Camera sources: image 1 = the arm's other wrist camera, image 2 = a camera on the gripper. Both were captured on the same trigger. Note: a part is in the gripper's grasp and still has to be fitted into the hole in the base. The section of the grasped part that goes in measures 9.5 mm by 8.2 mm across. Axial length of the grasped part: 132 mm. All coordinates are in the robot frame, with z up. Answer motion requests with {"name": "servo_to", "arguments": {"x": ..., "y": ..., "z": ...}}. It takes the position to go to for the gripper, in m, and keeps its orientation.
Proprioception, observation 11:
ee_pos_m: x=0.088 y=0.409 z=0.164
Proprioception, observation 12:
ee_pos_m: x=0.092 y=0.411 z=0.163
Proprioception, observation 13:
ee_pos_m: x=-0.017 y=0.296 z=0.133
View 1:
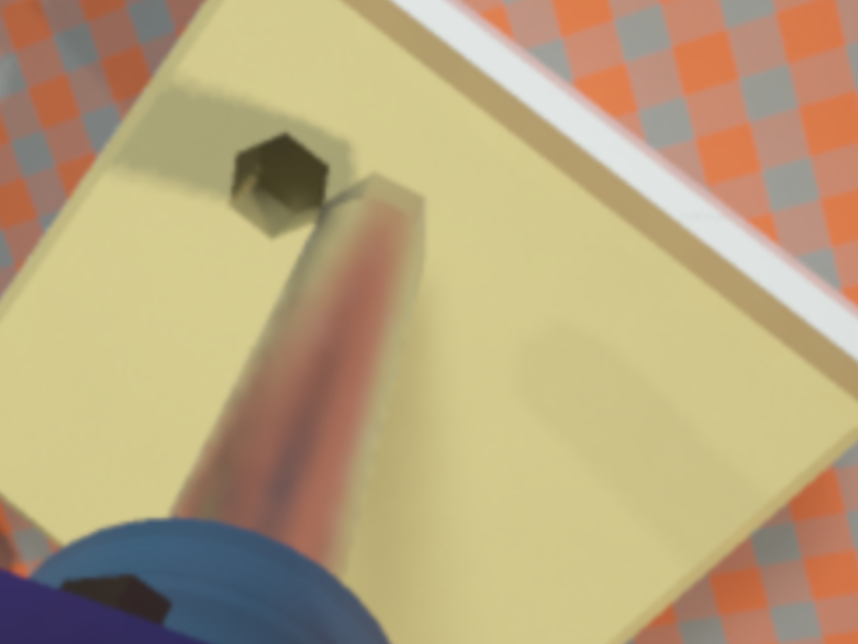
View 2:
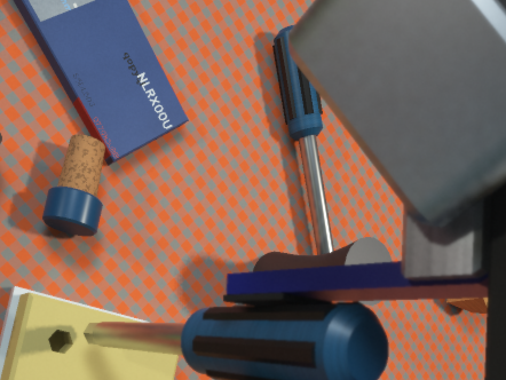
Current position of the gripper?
x=-0.017 y=0.296 z=0.133
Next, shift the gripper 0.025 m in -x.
{"name": "servo_to", "arguments": {"x": -0.042, "y": 0.296, "z": 0.133}}
